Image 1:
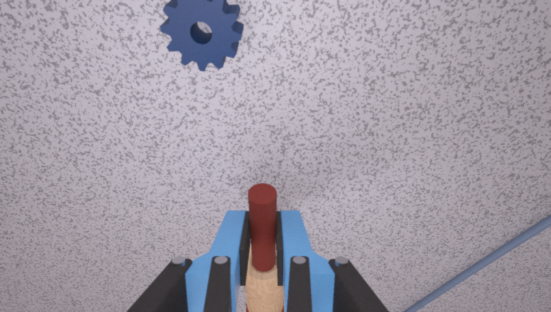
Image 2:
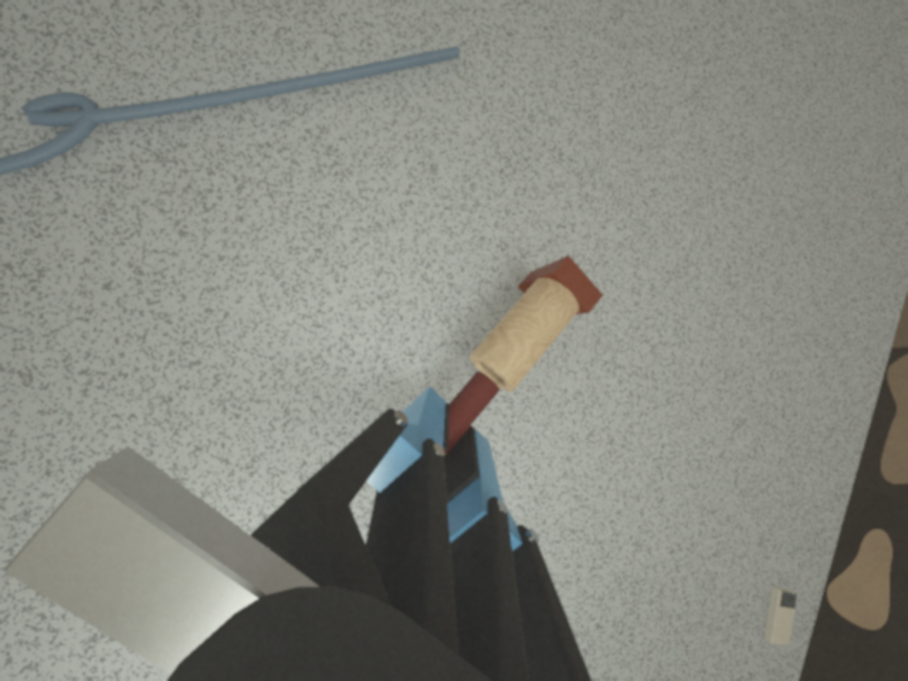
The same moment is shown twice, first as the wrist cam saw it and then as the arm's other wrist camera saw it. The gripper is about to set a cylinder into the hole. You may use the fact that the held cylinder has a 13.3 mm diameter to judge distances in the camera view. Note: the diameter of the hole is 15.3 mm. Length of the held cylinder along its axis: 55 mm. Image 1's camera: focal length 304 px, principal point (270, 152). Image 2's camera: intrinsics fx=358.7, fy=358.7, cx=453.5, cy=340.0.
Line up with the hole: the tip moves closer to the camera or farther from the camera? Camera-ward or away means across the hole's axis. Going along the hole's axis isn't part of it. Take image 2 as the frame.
farther
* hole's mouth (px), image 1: (264, 259)
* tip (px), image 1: (263, 261)
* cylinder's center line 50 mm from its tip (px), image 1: (262, 200)
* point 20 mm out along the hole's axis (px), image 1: (263, 238)
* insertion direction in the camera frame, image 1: [0.00, 0.79, 0.61]
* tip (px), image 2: (488, 380)
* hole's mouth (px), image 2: (490, 373)
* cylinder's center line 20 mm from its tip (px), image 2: (459, 415)
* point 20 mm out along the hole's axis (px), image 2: (462, 407)
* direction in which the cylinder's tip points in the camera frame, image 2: [0.66, -0.72, 0.22]
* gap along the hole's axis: 3.8 mm
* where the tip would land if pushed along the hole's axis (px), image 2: (493, 374)
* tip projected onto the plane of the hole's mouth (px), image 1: (263, 265)

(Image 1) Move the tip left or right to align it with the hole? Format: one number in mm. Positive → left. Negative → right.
-0.3
